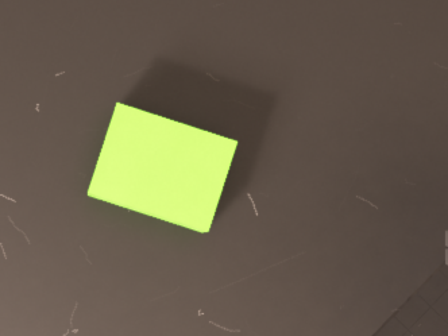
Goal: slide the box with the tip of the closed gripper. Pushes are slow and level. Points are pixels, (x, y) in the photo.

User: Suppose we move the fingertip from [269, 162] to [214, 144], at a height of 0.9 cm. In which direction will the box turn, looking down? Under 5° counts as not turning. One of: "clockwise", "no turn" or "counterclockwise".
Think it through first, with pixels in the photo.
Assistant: In the photo, it goes mostly left.
The center of mass is at [160, 169].
The push's line passes above the center of mass.
Pushing left, above the center of mass, turns it counterclockwise.
Answer: counterclockwise
